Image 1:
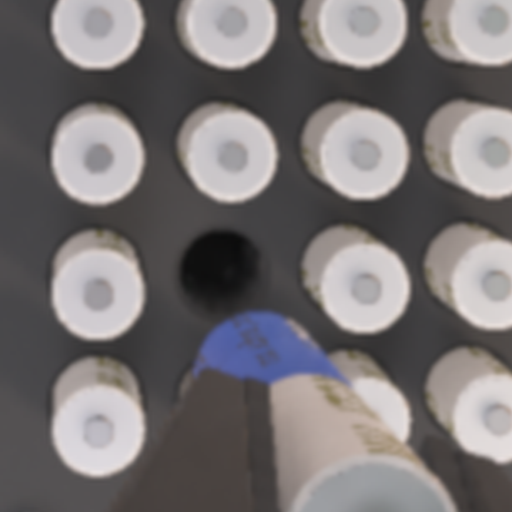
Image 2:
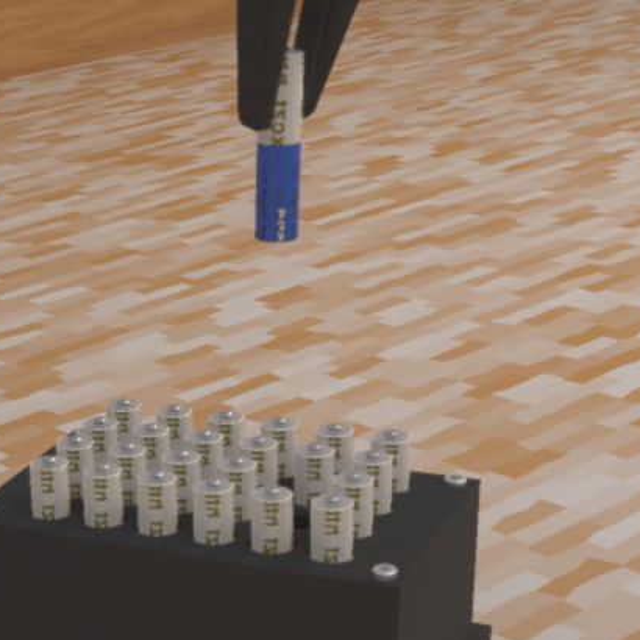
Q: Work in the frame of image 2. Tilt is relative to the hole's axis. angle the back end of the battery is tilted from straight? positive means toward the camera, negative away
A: -2°
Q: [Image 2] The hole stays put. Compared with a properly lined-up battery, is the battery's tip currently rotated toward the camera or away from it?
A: The tip is rotated 2° toward the camera.
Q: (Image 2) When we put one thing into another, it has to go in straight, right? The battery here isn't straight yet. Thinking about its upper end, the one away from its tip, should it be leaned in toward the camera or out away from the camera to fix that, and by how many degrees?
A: In toward the camera, 2 degrees.
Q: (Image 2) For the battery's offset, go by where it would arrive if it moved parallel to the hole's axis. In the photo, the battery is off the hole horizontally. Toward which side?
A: The left side
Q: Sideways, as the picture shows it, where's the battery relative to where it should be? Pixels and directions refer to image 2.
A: Too far left
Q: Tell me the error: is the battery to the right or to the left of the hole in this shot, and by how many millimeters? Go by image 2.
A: To the left, 5 millimeters
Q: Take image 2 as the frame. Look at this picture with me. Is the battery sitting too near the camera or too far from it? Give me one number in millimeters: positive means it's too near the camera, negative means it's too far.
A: +3 mm
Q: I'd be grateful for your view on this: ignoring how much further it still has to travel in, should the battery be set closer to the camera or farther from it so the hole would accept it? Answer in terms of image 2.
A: farther
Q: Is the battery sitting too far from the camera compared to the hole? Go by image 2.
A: No
